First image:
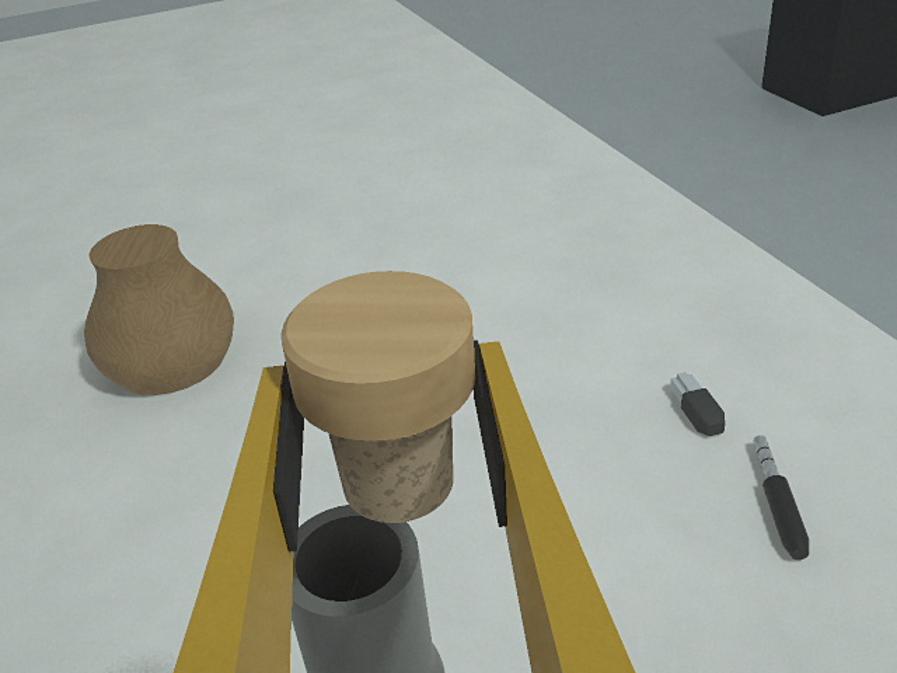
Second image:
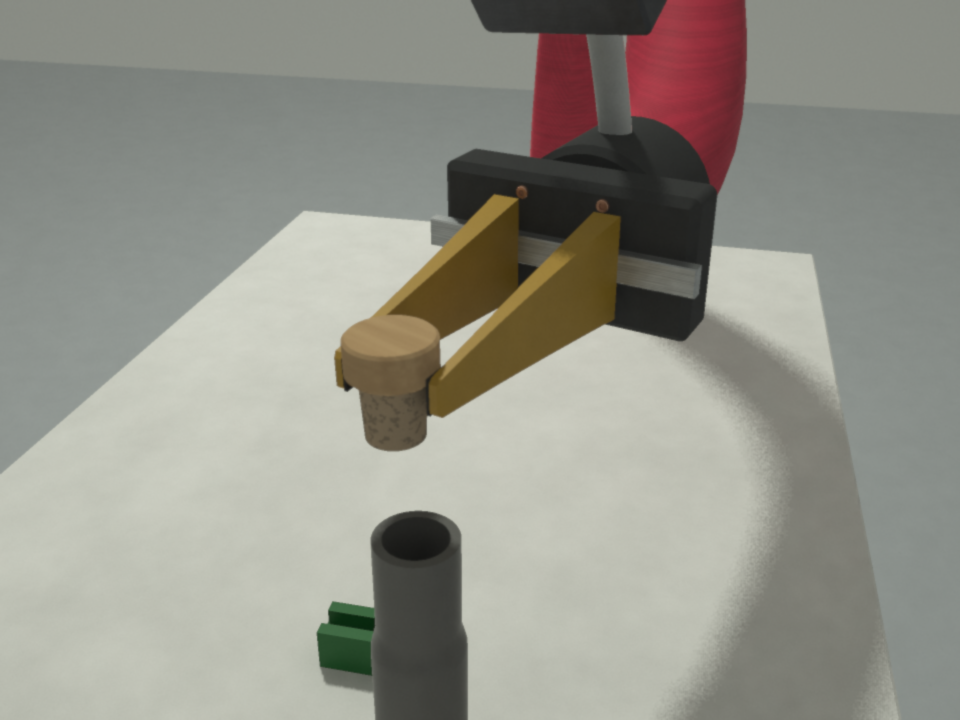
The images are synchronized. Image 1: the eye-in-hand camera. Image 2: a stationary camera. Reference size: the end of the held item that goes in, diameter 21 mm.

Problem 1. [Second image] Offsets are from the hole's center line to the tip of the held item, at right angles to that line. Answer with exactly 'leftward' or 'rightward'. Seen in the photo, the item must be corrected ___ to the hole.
rightward

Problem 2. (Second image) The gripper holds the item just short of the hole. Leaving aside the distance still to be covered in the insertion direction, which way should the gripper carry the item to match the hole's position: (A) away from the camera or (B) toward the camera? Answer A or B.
B

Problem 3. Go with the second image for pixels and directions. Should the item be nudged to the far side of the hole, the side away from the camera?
No

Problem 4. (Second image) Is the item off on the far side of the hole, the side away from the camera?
Yes
